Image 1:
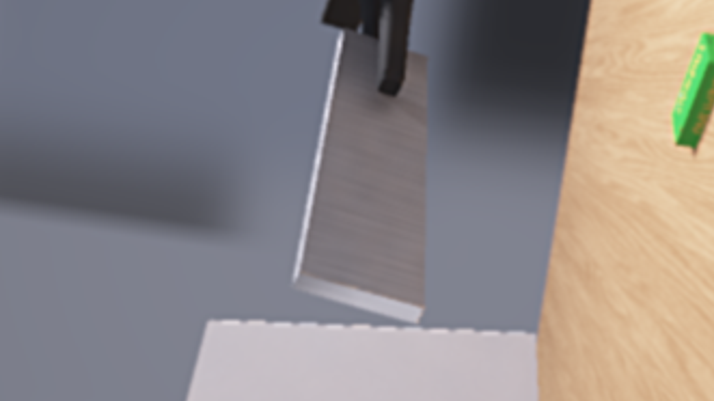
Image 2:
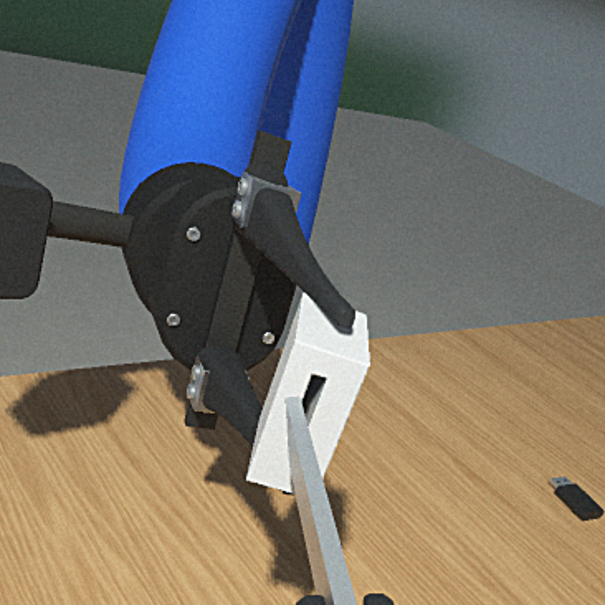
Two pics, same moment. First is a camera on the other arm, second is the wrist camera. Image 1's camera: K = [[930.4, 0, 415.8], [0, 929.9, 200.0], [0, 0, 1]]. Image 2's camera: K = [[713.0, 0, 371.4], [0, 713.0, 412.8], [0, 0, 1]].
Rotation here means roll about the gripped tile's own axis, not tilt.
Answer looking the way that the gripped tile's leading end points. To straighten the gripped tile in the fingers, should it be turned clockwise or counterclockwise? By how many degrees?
0°

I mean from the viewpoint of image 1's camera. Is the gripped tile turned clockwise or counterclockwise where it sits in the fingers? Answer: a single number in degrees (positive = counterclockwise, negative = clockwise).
0
